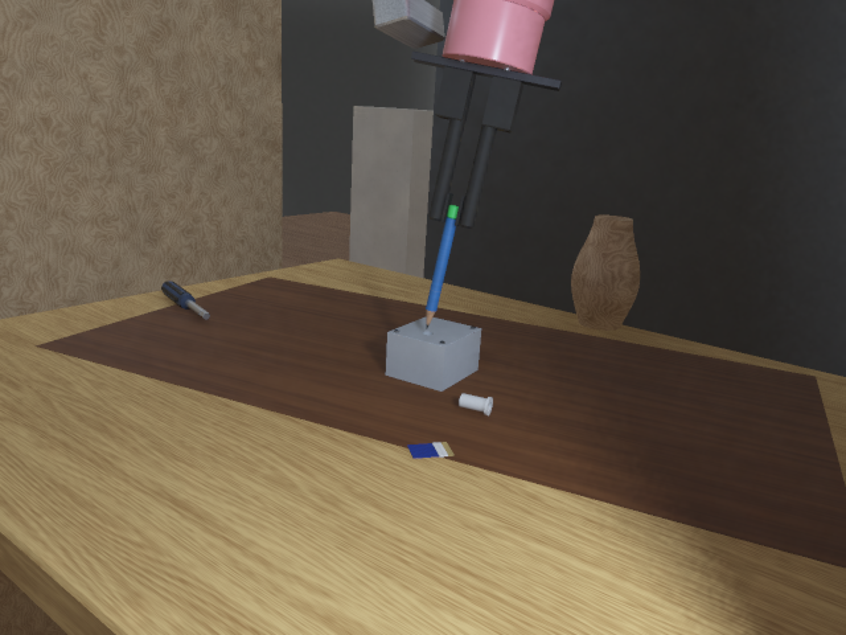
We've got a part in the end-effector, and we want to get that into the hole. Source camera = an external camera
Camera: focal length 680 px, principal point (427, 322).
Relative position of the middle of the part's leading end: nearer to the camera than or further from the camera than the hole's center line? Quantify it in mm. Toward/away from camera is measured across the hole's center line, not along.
Unclear from this view: somewhere between 13.0 mm nearer and 2.0 mm further. I'd look again from closer, or from another side.
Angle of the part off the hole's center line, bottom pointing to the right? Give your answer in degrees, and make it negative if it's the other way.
-9
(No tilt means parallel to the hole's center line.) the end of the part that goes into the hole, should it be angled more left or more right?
right
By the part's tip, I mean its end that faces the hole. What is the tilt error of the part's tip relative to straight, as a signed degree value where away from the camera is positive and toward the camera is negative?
-4°
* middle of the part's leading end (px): (426, 329)
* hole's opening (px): (428, 333)
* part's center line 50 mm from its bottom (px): (440, 269)
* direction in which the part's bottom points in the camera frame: [-0.22, 0.95, 0.22]
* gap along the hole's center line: 4.9 mm
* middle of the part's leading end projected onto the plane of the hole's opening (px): (426, 334)
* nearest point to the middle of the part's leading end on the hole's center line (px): (428, 327)
